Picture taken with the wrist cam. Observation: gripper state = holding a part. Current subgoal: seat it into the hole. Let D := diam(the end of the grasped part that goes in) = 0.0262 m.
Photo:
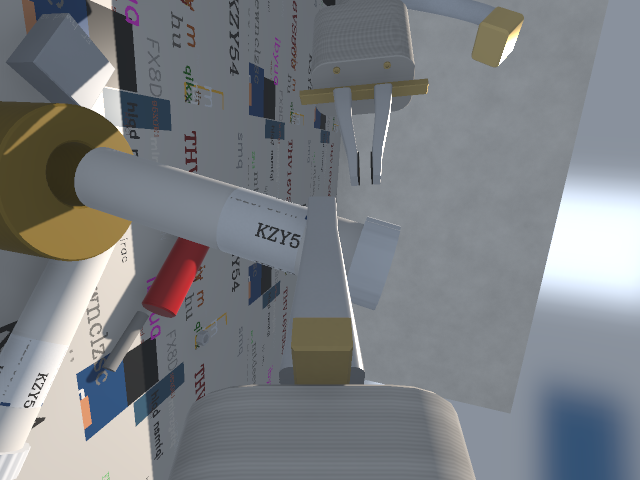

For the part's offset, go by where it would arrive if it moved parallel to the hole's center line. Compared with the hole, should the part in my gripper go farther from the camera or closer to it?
It should go closer to the camera.
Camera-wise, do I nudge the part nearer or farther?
nearer
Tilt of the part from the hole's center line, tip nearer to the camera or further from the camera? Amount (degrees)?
6.1 deg nearer
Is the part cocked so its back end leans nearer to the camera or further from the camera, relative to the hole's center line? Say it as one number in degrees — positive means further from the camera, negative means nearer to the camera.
6.1
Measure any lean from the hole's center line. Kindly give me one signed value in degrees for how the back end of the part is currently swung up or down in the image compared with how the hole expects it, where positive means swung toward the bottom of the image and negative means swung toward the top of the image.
+10.3°
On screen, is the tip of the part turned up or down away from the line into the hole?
up
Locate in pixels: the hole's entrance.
(79, 175)
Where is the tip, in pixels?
(99, 177)
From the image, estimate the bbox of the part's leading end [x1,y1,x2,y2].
[75, 149, 120, 204]
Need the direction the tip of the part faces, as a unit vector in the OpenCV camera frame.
[-0.95, -0.30, 0.14]
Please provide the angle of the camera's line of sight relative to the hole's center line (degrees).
40.1
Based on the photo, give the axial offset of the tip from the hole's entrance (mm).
8.8
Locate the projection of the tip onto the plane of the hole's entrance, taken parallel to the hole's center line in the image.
(82, 175)
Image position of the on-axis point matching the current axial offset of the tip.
(96, 176)
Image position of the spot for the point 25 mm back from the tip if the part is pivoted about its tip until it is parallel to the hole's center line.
(148, 182)
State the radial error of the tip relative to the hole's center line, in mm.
1.5
